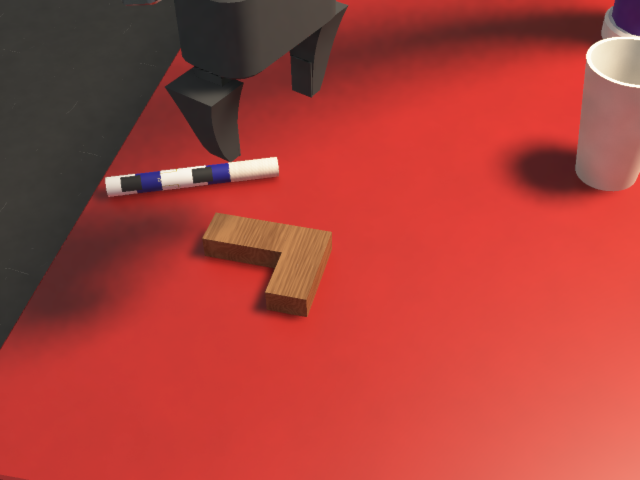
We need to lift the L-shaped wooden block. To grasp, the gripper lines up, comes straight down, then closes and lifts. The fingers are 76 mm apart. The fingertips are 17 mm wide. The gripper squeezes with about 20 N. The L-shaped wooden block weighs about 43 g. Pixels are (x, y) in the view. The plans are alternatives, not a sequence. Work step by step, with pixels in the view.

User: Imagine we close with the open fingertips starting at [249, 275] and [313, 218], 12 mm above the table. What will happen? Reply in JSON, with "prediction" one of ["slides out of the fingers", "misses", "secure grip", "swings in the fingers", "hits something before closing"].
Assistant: Way in: clear.
The fingers overlap it by 7 mm from their tips.
Width at the pads: 38 mm
Once gripped, the pads press on it about 15° from head-on.
Weight: about 43 g
Center of mass: [275, 255], 12 mm horizontally from the middle of where it's gripped
The pads can hold that.
Answer: {"prediction": "secure grip"}

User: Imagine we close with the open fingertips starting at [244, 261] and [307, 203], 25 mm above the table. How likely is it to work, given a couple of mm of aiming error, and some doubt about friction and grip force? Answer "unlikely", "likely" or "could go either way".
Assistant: Way in: clear.
Between the pads: nothing. They close 7 mm short of it.
Answer: unlikely

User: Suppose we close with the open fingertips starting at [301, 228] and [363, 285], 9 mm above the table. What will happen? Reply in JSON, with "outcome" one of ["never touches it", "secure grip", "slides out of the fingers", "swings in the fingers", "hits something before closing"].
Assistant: Way in: clear.
The fingers overlap it by 9 mm from their tips.
They meet a corner or a slope.
That's too steep for friction to hold.
Answer: {"outcome": "slides out of the fingers"}

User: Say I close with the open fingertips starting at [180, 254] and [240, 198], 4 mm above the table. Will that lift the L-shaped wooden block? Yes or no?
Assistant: Way in: clear.
The fingers overlap it by 14 mm from their tips.
They only catch its edge, so the first finger pushes it aside.
Answer: No

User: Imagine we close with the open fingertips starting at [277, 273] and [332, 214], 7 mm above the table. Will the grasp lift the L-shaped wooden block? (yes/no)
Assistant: Way in: a finger hits the L-shaped wooden block at [285, 267].
Answer: no

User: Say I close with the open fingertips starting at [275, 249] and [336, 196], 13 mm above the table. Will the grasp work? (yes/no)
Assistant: Way in: a finger hits the L-shaped wooden block at [282, 250].
Answer: no
